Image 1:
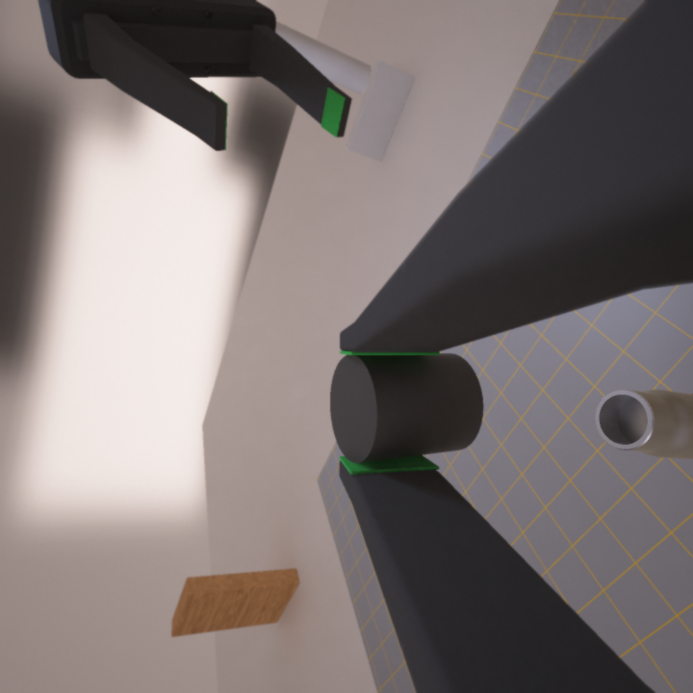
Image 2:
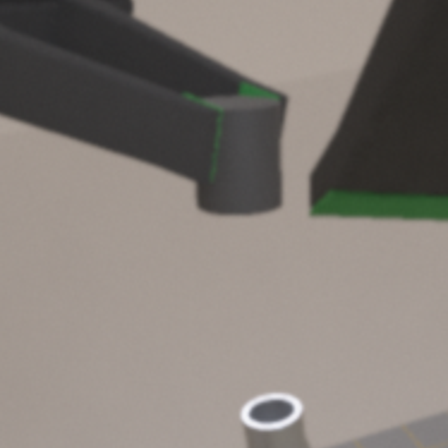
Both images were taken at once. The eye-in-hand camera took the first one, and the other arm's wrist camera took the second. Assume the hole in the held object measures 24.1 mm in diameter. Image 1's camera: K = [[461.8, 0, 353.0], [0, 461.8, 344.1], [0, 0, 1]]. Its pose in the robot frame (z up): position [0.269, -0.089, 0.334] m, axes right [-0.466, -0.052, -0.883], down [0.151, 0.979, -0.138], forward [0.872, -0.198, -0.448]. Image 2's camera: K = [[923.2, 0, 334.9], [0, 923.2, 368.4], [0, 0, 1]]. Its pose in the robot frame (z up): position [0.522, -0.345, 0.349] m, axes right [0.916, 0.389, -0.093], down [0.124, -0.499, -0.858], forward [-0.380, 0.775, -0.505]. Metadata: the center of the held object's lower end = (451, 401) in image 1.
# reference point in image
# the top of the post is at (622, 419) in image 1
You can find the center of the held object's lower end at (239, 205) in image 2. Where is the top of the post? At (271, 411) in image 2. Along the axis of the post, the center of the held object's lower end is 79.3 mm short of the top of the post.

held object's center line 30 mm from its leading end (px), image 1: (357, 407)
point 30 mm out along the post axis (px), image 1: (566, 413)
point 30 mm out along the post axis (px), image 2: (260, 339)
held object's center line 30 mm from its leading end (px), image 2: (235, 109)
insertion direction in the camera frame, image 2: [0.09, 0.86, 0.51]
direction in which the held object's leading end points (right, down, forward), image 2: [0.01, 0.91, 0.41]
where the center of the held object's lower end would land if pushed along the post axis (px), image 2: (271, 411)
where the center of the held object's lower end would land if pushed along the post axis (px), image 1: (622, 419)

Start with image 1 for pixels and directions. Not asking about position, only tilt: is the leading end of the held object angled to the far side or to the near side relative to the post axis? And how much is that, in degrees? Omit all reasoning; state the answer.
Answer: near side, 1 degree

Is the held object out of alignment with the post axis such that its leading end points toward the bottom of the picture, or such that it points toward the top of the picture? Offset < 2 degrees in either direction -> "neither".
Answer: up

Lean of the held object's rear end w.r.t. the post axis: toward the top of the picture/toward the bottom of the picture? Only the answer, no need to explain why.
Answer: down
